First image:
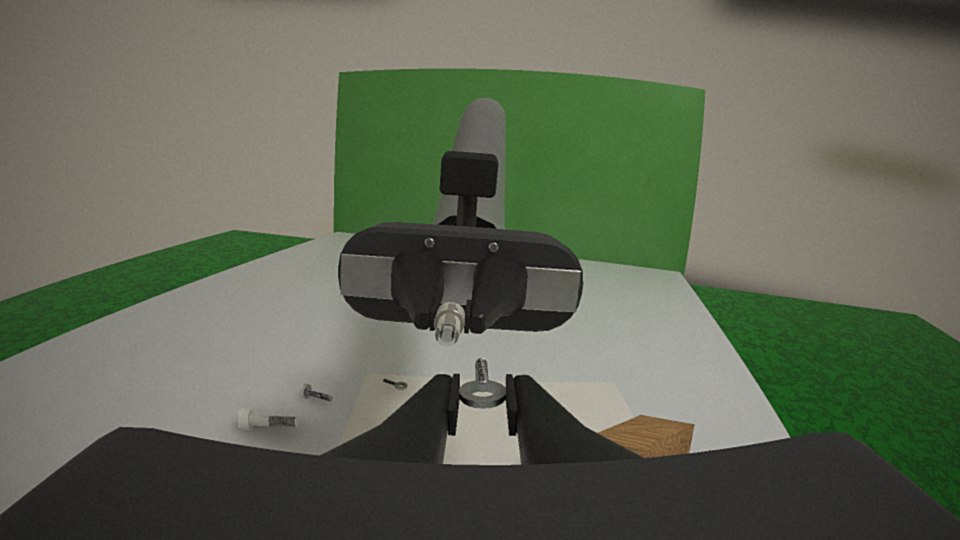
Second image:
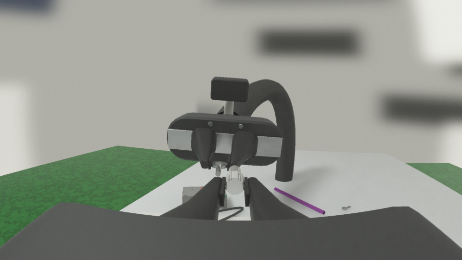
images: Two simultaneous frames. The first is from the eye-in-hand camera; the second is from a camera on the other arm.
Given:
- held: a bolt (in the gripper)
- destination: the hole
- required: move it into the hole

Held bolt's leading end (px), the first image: [481, 363]
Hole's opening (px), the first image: [446, 335]
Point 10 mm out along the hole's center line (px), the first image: [445, 345]
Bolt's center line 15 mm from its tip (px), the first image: [482, 383]
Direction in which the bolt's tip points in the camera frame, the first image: [-0.02, -0.22, 0.97]
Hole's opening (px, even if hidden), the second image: [234, 171]
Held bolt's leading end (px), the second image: [217, 174]
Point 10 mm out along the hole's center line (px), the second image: [234, 165]
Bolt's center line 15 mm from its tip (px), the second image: [218, 167]
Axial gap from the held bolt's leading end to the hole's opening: 8.2 mm
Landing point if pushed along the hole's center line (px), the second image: [217, 178]
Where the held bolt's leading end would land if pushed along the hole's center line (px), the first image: [480, 354]
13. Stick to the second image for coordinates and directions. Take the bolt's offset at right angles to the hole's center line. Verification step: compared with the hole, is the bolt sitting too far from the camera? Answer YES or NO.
YES
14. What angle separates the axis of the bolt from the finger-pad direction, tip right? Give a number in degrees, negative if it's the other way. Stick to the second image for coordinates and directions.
1.5
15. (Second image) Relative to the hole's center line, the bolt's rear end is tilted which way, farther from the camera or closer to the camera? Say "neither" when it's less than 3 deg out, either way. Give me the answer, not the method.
neither
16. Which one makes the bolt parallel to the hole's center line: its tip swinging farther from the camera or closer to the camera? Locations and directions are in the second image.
Farther
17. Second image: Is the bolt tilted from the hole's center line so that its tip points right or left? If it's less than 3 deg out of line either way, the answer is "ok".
ok
